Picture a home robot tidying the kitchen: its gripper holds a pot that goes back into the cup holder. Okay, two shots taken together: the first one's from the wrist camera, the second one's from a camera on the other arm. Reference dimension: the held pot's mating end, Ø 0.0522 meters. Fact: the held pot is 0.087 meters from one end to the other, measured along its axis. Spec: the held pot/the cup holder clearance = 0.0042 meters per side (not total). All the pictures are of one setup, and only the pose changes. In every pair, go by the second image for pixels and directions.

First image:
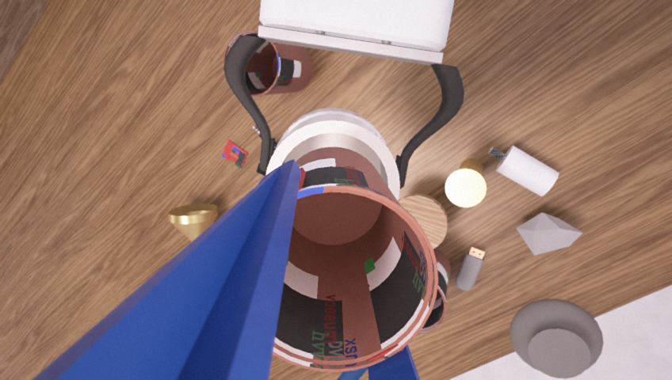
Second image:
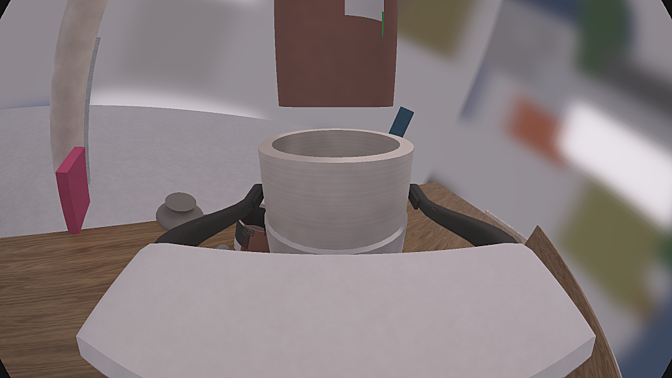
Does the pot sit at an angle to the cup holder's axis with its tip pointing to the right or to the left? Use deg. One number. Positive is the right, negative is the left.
0
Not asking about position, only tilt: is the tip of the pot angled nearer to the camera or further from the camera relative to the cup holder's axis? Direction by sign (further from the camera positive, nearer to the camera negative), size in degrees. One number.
0
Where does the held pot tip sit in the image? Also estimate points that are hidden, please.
[336, 103]
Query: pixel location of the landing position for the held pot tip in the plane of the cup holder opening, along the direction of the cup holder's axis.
[336, 140]
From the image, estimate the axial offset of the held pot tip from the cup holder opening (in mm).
17

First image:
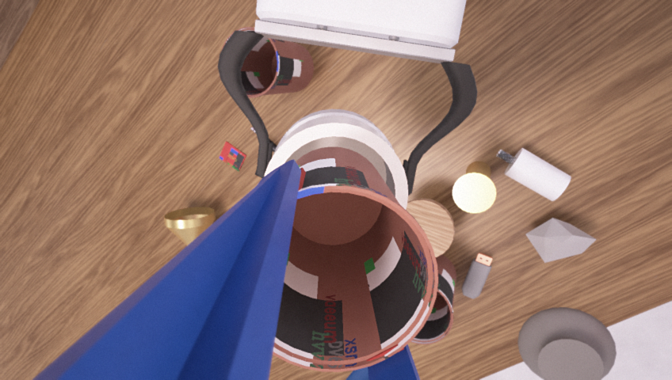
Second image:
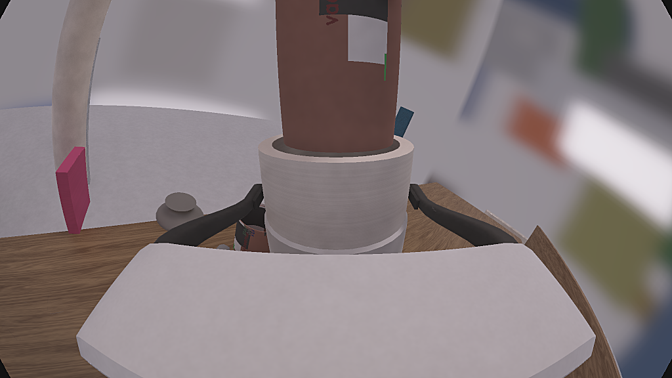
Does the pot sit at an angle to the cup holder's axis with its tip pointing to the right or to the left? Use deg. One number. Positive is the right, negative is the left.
0
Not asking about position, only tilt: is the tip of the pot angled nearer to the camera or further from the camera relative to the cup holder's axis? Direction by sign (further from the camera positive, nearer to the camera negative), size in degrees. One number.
0
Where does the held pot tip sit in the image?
[338, 138]
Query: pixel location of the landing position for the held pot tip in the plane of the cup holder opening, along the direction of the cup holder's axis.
[338, 139]
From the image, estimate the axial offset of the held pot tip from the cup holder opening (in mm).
0

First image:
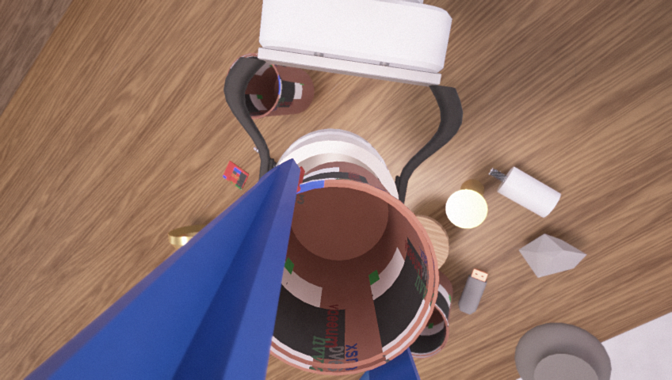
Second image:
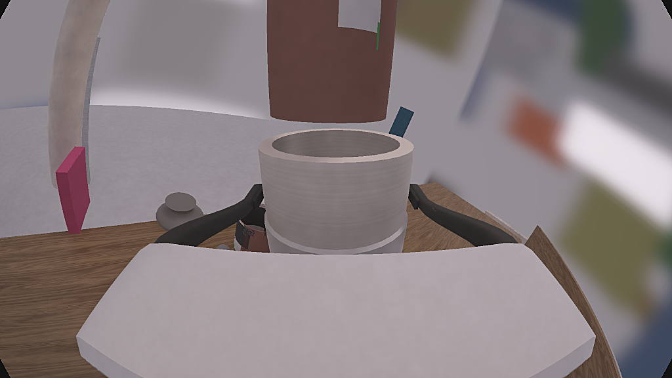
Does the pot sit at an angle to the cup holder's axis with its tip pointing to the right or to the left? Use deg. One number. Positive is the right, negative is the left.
-2
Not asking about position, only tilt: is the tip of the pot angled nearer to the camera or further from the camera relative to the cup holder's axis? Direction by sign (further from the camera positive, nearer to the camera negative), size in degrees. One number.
2
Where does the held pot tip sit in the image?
[328, 113]
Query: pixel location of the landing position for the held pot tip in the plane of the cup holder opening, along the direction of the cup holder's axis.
[328, 141]
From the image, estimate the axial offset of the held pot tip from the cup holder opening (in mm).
13

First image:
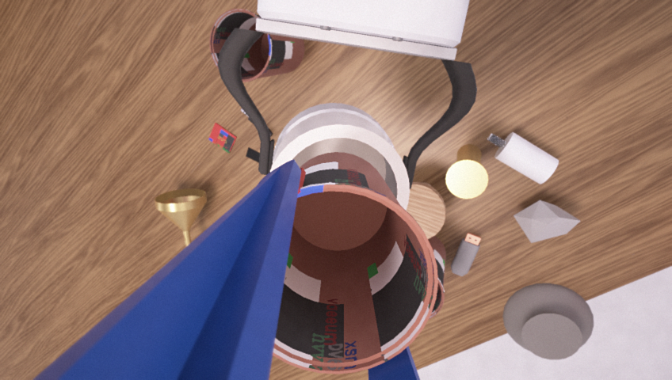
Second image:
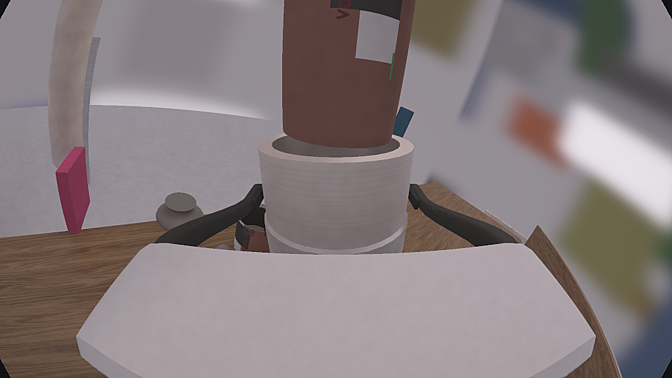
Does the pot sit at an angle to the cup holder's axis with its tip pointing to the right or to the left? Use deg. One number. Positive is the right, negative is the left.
-5
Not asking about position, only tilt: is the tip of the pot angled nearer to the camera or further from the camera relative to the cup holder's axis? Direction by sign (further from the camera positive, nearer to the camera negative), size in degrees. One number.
6
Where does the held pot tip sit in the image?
[337, 129]
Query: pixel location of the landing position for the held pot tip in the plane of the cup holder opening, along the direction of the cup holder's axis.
[337, 139]
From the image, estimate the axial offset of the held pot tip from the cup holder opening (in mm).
5

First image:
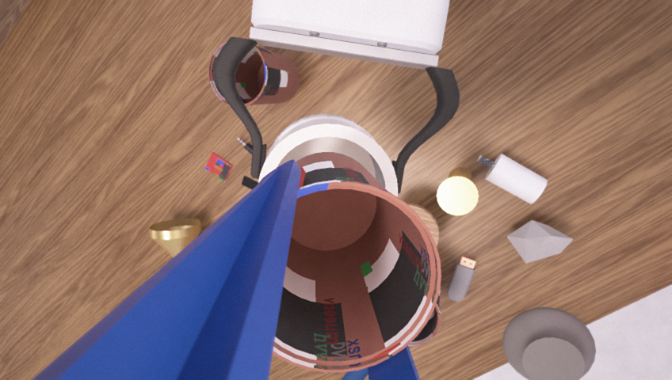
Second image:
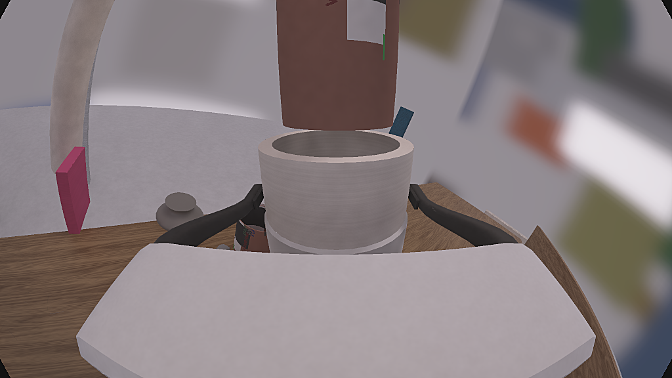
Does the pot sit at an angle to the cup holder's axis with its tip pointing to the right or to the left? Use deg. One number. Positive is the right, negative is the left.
0
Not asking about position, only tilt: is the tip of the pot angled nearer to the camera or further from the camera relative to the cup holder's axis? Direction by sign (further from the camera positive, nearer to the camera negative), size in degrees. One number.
0
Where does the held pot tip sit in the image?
[337, 121]
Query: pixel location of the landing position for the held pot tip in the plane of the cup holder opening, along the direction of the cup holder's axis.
[337, 139]
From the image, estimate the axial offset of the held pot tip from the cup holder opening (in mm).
9
